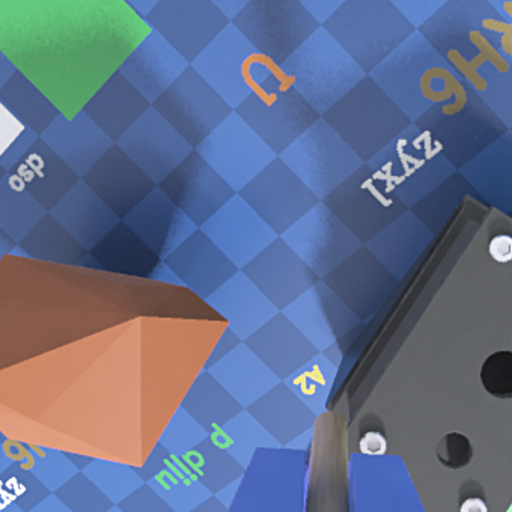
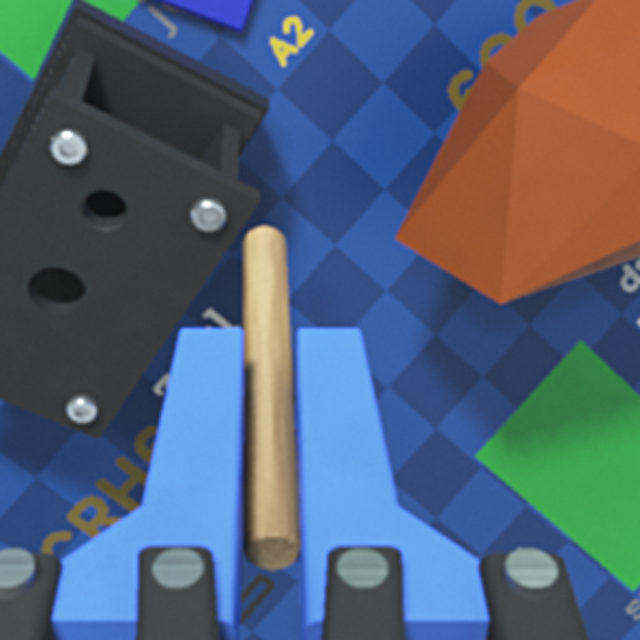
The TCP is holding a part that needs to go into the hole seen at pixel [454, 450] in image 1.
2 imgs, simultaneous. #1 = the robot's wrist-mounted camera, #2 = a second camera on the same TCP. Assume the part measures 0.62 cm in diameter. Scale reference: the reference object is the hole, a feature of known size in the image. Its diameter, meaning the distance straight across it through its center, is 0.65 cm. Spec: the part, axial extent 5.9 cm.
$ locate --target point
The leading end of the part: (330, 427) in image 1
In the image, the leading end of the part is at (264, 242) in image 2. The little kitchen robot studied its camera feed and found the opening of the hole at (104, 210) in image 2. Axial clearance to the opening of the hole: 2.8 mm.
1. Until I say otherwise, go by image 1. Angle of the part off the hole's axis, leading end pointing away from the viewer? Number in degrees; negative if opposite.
1
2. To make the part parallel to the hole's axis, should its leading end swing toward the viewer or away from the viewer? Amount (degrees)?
1° toward
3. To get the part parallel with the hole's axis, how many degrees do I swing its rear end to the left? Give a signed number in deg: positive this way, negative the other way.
-1
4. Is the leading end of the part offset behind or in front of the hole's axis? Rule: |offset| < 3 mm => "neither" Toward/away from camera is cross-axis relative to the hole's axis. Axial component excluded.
in front
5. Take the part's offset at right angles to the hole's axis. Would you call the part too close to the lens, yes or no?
Yes
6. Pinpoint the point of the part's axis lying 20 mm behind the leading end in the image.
(329, 465)
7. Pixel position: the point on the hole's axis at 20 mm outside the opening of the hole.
(473, 491)
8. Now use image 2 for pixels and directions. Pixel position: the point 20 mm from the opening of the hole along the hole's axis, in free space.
(86, 290)
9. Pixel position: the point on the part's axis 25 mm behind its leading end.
(267, 350)
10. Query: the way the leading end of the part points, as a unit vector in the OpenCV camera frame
[-0.02, -0.60, 0.80]
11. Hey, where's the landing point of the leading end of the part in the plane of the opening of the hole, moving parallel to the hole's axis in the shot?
(264, 232)
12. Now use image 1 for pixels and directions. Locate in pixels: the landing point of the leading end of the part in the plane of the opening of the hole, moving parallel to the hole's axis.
(330, 422)
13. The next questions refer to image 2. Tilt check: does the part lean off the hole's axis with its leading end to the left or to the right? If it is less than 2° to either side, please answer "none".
none
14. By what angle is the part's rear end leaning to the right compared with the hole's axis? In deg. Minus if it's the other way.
1
